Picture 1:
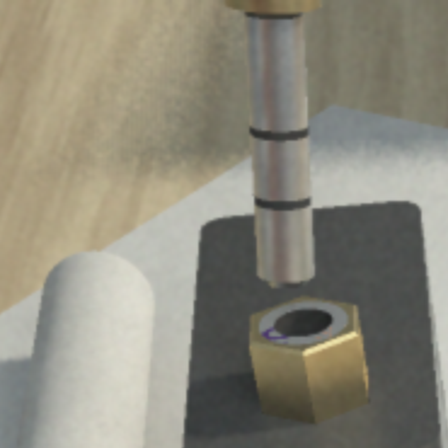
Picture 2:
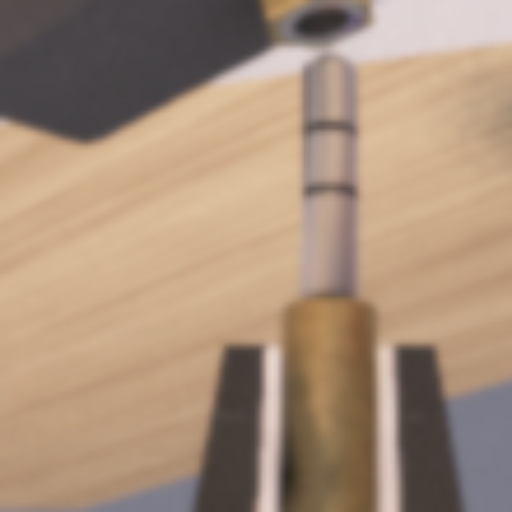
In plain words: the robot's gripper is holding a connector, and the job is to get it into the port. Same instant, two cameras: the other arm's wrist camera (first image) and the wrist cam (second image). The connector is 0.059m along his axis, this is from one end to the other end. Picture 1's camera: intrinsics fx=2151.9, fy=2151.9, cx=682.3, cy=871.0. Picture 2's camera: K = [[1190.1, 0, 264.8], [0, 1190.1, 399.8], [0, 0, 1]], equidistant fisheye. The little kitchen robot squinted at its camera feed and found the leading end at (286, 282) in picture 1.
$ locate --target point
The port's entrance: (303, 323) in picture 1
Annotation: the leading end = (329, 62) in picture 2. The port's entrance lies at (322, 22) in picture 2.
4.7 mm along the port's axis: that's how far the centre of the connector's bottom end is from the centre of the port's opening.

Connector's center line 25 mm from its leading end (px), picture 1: (275, 53)
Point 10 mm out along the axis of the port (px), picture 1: (289, 242)
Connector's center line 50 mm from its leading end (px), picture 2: (328, 494)
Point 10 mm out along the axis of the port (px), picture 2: (340, 96)
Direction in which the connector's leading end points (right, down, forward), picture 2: [0.02, -0.98, 0.20]
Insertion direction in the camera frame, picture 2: [-0.19, -0.96, 0.21]
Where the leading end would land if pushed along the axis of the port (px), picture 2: (321, 28)
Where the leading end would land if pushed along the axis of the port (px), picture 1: (293, 320)
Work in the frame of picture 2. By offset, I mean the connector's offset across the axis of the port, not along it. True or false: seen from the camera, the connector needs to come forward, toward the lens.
True
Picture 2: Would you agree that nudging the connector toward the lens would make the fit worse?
No
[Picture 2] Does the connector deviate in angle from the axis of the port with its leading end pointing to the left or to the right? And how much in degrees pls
Right, 12°
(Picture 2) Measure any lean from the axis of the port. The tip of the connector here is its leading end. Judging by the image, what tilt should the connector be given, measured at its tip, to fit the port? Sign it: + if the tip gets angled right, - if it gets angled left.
-12°
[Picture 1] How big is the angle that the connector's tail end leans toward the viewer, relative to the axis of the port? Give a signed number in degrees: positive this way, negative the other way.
-10
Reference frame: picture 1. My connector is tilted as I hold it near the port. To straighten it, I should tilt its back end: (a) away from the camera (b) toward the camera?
b
